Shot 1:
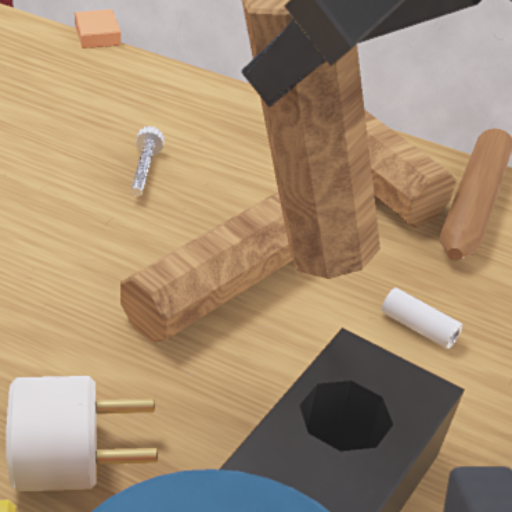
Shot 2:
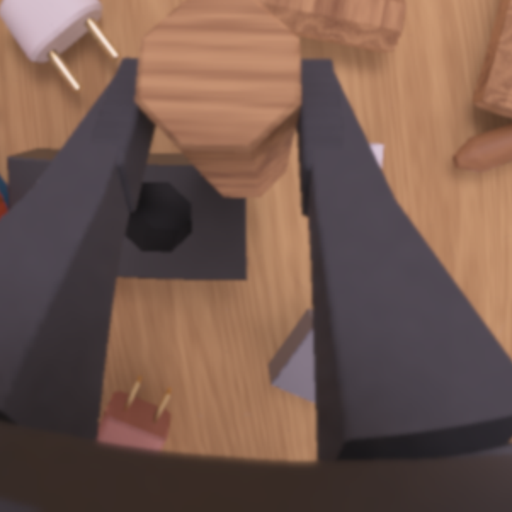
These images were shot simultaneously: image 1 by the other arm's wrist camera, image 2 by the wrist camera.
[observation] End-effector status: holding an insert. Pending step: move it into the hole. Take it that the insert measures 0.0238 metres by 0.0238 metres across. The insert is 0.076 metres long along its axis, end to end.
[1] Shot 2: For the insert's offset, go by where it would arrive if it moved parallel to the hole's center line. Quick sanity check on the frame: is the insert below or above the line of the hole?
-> Above
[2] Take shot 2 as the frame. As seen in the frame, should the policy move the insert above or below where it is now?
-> Below
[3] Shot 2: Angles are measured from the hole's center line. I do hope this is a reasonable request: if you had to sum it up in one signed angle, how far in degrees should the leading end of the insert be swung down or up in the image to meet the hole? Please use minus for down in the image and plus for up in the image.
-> +16°
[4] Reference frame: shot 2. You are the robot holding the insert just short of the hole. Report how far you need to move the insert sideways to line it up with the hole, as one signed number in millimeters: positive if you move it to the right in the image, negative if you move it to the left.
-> -29 mm
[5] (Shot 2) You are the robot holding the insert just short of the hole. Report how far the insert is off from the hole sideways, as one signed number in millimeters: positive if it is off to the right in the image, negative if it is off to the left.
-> +29 mm
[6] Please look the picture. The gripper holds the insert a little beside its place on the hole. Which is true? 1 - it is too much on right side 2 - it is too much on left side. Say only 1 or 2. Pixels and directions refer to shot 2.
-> 1
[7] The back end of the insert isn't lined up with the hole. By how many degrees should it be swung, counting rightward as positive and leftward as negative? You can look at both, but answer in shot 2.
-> +4°
